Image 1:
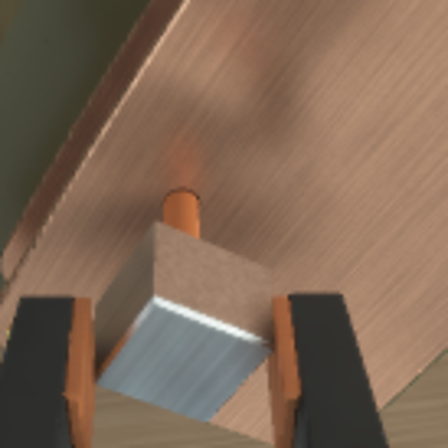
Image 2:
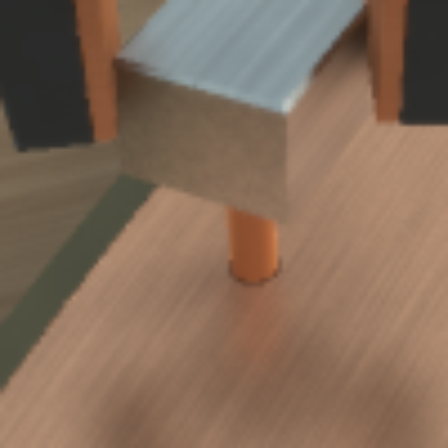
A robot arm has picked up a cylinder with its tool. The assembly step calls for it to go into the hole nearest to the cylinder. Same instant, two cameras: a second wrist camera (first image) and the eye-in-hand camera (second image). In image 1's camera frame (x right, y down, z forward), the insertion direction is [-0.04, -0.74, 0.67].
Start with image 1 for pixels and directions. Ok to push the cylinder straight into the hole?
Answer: Yes. It's lined up and straight, so push it straight in.
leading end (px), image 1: (181, 204)
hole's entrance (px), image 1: (181, 203)
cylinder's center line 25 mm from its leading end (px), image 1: (182, 343)
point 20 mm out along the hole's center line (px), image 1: (182, 310)
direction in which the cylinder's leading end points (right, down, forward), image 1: [-0.04, -0.75, 0.66]
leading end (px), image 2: (253, 264)
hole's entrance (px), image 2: (254, 265)
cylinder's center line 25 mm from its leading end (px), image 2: (244, 60)
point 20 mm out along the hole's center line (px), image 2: (247, 106)
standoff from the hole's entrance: 0 mm
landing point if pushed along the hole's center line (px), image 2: (253, 265)
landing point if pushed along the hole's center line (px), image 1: (181, 203)
